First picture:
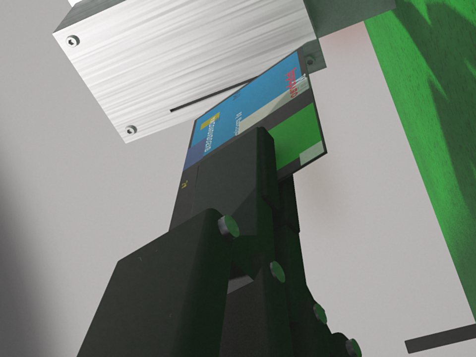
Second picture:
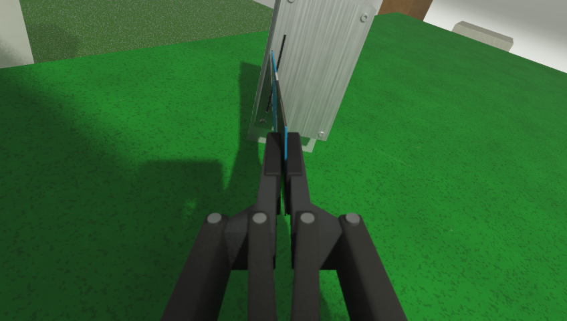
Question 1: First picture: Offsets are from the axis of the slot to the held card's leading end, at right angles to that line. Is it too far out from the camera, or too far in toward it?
Too far in toward the camera, 3.7 mm.

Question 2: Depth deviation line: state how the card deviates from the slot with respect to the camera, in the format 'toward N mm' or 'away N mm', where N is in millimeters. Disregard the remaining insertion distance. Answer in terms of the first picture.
toward 3.7 mm

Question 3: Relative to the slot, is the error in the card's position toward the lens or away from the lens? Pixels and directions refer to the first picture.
Toward the lens

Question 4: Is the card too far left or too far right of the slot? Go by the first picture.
right

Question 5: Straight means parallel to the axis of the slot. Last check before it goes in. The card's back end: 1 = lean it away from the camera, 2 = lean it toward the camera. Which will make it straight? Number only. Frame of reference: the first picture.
1

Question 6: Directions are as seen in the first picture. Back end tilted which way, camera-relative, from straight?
Toward the camera.

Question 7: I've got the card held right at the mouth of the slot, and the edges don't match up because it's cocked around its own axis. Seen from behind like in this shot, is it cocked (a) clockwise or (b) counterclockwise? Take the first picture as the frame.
b

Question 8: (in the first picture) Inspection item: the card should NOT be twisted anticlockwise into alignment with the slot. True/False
True

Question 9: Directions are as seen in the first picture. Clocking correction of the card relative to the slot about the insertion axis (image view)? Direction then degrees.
CW 14 deg
